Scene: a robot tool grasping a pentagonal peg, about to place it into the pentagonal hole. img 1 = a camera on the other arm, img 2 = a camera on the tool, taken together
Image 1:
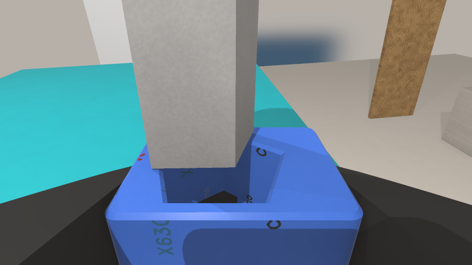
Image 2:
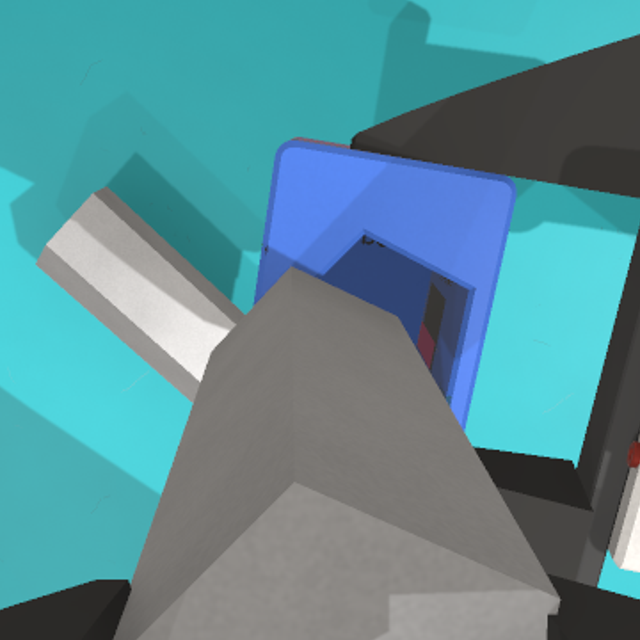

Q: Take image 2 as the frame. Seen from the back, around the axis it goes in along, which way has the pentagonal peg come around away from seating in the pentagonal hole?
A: Counterclockwise
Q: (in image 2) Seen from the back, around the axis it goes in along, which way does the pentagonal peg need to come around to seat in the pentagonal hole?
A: Clockwise
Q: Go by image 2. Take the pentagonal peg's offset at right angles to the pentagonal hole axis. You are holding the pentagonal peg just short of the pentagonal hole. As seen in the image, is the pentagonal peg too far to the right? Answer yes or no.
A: No
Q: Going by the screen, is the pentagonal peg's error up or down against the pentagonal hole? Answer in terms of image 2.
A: The error is down on the screen.
